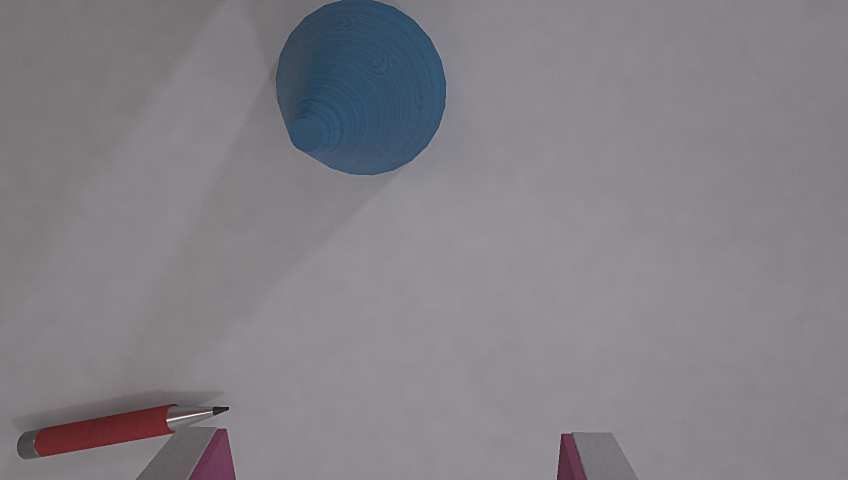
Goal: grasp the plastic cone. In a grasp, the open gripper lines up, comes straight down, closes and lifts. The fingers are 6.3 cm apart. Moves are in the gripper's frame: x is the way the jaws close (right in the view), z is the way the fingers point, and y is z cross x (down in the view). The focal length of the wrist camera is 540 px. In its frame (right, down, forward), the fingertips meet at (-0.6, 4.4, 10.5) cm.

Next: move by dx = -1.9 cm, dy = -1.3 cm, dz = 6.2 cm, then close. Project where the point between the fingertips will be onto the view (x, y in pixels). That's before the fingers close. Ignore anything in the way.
(346, 268)

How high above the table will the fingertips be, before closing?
6.4 cm

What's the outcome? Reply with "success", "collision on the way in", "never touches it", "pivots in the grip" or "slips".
never touches it

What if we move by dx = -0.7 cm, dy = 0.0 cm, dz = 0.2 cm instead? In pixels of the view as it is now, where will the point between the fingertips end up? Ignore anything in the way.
(358, 458)
